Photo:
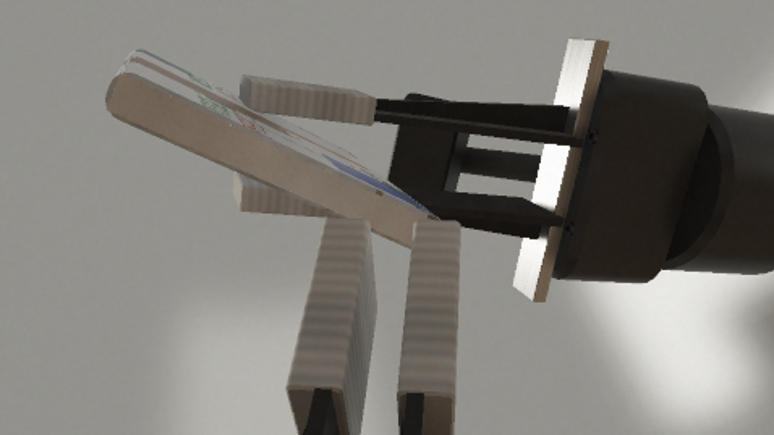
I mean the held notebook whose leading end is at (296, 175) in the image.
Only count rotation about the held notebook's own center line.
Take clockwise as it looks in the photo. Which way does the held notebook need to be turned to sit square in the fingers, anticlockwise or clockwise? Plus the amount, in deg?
19.2° anticlockwise
